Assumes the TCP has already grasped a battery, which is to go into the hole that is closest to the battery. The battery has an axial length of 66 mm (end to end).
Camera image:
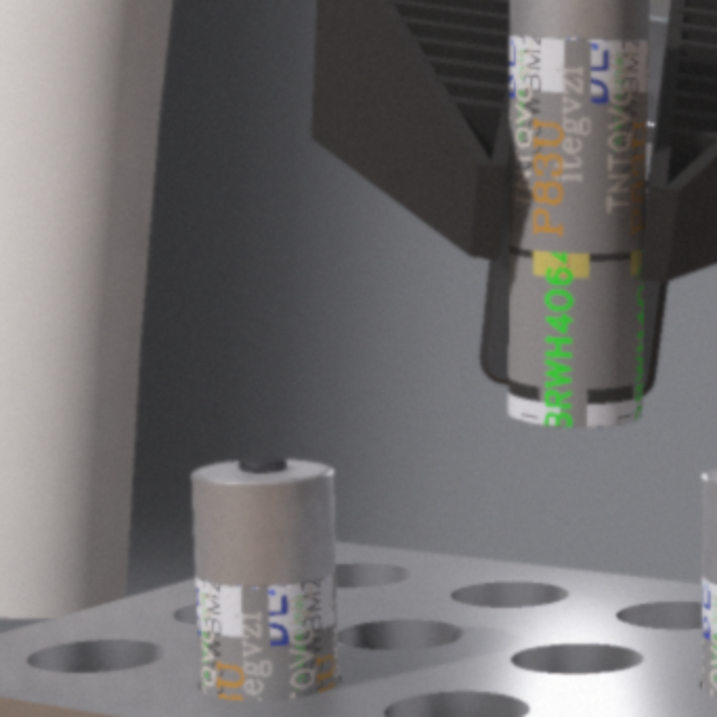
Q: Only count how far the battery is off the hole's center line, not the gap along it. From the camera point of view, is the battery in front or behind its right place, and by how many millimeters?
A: In front, 3.0 mm
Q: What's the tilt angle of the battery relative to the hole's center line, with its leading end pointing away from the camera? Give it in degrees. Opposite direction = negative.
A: 3
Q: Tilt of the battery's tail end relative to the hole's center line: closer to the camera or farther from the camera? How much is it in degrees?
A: 3 deg closer
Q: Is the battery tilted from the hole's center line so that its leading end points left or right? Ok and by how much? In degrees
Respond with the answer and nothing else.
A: 1 deg left
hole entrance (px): (577, 658)
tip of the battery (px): (575, 416)
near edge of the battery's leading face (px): (575, 429)
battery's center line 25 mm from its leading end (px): (577, 234)
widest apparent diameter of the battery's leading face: 132 px
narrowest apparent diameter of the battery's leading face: 26 px
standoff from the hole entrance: 35.3 mm
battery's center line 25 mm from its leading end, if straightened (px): (574, 233)
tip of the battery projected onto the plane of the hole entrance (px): (576, 663)
